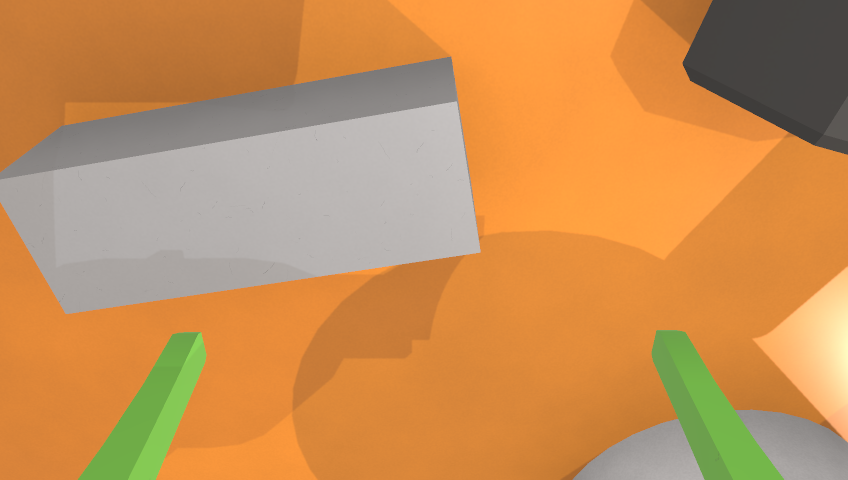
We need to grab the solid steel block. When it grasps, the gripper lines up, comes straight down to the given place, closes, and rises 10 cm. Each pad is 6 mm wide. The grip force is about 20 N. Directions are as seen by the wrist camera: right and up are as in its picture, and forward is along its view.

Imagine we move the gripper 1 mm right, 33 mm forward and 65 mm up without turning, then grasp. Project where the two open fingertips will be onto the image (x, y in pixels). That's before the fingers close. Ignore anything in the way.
(260, 25) and (604, 23)

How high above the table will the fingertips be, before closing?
21 mm

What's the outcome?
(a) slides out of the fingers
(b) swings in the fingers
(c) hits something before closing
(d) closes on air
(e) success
d

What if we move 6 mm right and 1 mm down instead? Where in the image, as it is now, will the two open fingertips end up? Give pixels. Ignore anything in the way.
(236, 352) and (686, 350)

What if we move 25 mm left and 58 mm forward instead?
(184, 307) and (477, 306)

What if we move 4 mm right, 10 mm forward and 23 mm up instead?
(245, 211) and (656, 209)

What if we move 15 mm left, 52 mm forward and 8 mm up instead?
(214, 279) and (518, 277)

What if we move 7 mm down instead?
(203, 387) and (653, 386)
